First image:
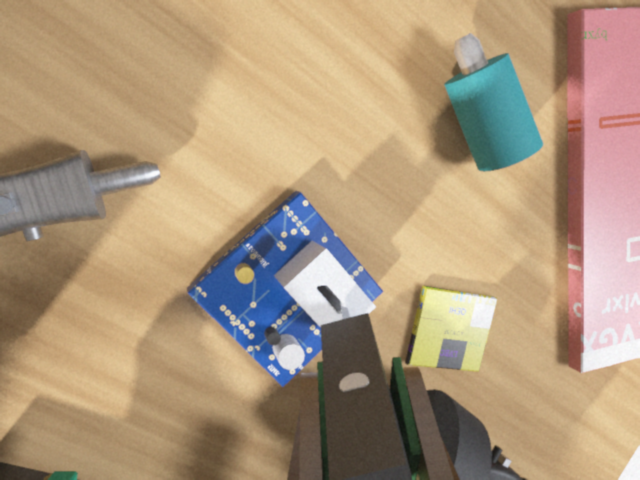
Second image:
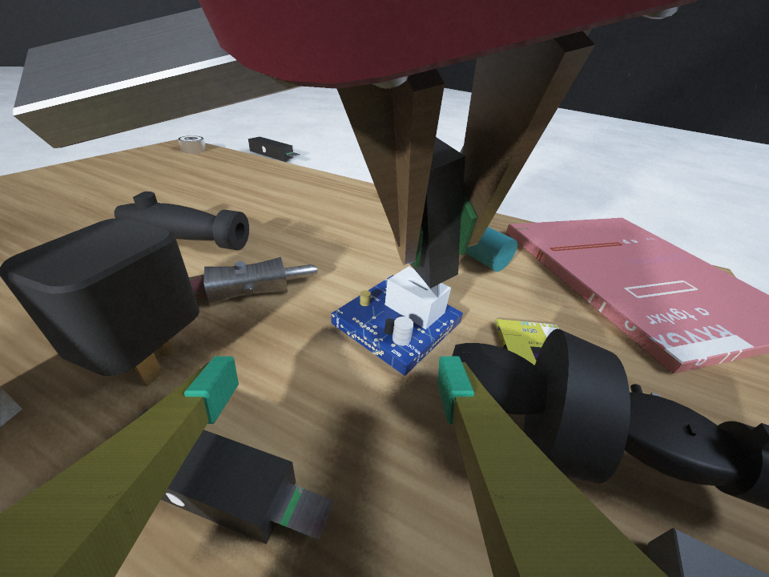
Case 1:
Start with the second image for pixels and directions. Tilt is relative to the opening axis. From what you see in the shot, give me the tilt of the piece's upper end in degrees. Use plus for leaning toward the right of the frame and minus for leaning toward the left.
-9°

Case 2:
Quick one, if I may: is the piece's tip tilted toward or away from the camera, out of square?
Away

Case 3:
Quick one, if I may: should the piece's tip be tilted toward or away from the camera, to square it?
Toward

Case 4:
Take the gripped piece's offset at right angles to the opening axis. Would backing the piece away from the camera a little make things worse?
No

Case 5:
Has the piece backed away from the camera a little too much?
No

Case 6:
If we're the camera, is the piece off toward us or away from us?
toward us

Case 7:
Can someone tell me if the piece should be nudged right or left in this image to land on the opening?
It should be nudged left.

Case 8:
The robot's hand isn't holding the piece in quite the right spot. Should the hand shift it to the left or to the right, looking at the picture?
It should shift it to the left.

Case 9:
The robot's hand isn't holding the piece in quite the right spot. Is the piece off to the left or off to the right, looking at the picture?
It's off to the right.

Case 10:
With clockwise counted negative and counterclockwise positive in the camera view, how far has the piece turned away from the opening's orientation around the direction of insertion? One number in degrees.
-22°

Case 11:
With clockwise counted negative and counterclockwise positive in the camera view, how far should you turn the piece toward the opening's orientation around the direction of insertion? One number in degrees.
+22°
